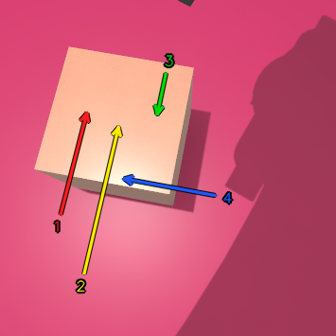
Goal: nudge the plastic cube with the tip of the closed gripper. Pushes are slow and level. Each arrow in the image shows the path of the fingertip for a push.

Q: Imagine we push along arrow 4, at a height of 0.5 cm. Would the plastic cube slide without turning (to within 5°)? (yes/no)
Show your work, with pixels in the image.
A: The push goes from [214, 195] to [124, 178].
In the image, it goes mostly left.
The center of mass is at [127, 135]. Projected to the push's height, it's at [134, 148].
The push's line passes below the center of mass.
Pushing left, below the center of mass, turns it clockwise.
Answer: no
